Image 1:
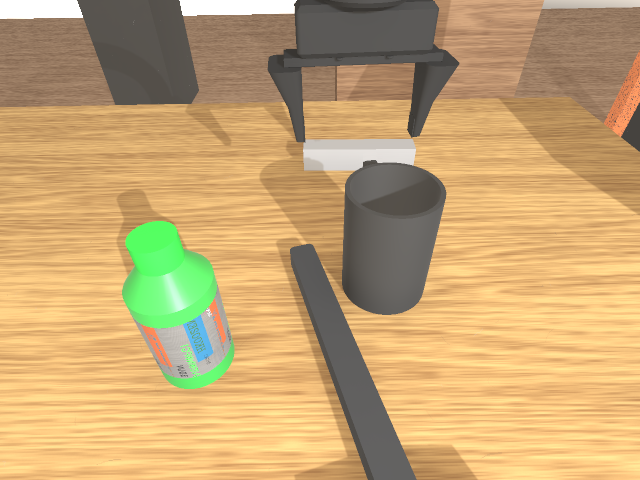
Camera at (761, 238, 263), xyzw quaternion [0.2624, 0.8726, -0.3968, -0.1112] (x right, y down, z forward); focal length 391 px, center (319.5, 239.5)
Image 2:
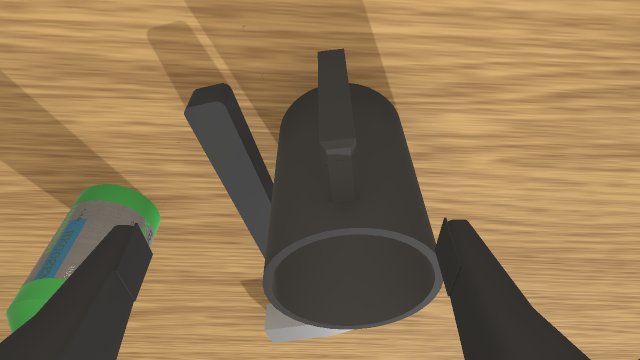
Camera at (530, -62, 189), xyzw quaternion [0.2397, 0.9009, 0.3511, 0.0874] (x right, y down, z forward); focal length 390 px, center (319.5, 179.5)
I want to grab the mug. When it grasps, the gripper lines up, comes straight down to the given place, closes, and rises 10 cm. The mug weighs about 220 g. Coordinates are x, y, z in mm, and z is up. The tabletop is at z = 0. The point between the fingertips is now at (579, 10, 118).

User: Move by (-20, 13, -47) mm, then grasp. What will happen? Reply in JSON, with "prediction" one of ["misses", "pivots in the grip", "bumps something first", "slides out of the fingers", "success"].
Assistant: {"prediction": "success"}
